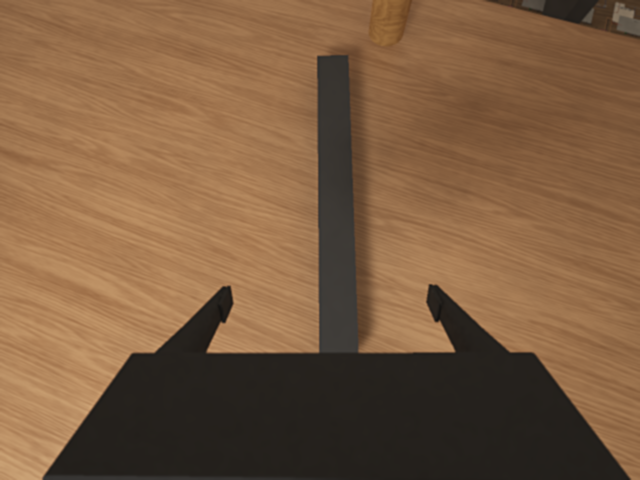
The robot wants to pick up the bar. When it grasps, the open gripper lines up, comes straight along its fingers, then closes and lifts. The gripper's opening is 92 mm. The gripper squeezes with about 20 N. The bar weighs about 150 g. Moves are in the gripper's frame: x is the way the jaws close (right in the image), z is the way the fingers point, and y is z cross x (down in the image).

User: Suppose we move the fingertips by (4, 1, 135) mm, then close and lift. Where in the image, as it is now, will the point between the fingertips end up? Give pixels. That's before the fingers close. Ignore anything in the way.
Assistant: (333, 200)

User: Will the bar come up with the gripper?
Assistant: Yes
